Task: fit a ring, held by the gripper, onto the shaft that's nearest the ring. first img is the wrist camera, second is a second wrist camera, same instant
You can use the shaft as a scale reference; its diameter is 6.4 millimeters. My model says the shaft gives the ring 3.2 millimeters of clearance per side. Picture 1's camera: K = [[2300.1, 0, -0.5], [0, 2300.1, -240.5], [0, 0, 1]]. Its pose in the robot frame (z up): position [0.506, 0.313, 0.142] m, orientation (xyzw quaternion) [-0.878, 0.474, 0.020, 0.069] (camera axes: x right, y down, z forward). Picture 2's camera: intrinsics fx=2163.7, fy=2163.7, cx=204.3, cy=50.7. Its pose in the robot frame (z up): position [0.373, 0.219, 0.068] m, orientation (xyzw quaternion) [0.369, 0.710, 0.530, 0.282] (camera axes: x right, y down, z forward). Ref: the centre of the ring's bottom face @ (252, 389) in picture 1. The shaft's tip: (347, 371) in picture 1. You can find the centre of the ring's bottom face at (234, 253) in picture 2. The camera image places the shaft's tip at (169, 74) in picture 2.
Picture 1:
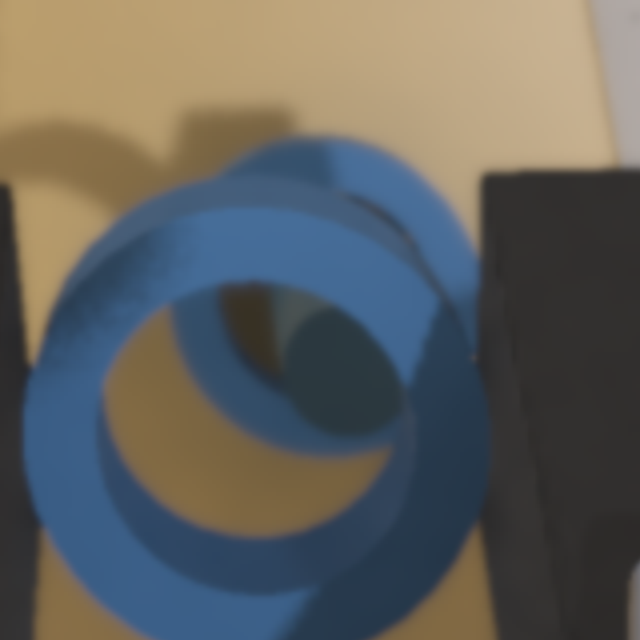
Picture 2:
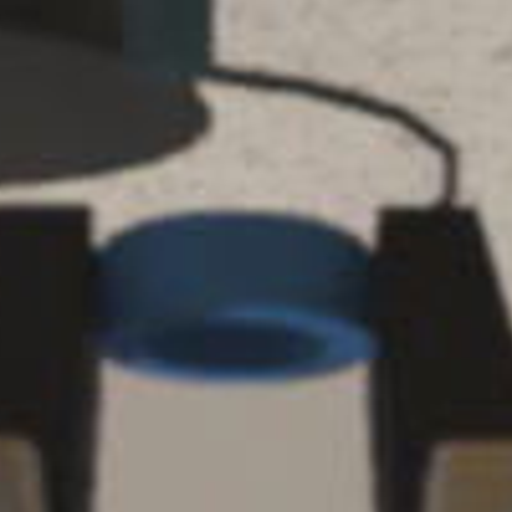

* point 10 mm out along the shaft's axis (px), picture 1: (358, 407)
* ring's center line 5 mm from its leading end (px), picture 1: (254, 425)
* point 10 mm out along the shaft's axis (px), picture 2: (167, 215)
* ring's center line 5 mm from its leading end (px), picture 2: (234, 324)
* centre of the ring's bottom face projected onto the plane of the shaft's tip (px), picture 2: (235, 79)
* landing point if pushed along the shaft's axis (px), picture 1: (250, 346)

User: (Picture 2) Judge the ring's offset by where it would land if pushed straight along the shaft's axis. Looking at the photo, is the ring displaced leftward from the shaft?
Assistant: No

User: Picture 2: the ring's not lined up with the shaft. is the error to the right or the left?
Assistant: to the right

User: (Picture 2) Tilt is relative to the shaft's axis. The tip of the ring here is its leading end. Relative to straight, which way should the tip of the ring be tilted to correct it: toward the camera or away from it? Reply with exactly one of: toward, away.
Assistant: toward

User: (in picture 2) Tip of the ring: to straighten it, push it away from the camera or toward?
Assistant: Toward

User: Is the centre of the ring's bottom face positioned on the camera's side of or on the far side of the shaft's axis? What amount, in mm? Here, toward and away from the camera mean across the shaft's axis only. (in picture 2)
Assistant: far side, 1 mm

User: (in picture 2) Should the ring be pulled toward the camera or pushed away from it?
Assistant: pulled
